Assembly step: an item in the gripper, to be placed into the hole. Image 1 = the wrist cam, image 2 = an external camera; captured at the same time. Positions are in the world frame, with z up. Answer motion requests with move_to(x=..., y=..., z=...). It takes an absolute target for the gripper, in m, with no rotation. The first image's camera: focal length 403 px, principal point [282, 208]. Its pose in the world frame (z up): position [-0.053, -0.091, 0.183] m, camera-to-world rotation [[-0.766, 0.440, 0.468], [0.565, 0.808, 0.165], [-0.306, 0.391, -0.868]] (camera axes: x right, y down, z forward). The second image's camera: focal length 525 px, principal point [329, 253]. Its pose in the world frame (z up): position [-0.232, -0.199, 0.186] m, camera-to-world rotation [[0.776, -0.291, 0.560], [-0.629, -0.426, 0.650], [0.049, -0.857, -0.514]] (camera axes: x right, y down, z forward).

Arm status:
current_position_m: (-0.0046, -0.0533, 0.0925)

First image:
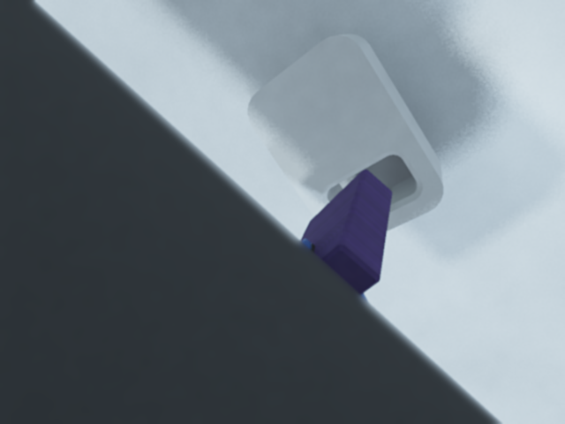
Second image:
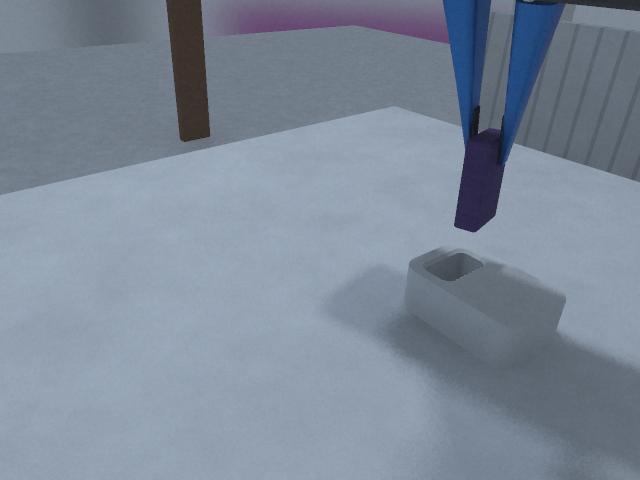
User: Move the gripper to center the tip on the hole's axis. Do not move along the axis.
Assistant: move_to(x=-0.0042, y=-0.0463, z=0.0925)
